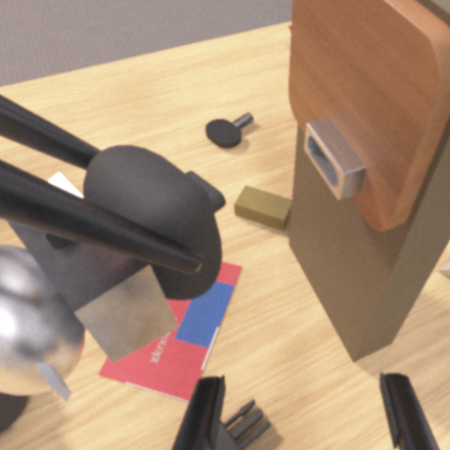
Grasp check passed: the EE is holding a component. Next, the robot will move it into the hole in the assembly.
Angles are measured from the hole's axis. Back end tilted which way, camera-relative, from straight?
Toward the camera.
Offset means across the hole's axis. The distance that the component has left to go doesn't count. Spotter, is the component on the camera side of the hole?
No
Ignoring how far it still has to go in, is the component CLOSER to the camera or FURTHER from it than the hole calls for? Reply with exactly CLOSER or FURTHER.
FURTHER
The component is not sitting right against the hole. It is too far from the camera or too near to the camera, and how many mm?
Too far from the camera, by 4.8 mm.
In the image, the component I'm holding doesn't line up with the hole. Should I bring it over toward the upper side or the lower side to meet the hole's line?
lower
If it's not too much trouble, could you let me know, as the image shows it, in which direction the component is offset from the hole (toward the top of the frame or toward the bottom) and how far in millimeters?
Toward the top of the frame, 3.3 mm
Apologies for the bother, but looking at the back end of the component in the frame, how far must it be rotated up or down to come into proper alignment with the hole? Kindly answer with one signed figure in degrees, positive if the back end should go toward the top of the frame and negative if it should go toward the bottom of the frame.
+16°
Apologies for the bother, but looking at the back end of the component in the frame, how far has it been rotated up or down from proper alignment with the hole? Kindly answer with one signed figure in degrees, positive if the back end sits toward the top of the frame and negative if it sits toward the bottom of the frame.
-16°
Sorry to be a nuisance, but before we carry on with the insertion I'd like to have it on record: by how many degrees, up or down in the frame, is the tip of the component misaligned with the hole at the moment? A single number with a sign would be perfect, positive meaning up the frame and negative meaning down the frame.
+16°
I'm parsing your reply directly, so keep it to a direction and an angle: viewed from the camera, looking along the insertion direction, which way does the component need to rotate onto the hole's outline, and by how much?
clockwise 8°
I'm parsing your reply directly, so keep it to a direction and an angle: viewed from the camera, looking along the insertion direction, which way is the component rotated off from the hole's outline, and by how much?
counterclockwise 8°
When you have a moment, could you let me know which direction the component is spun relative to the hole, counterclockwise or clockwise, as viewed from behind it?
Counterclockwise
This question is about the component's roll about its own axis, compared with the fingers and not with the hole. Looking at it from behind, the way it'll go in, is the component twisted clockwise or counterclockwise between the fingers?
clockwise
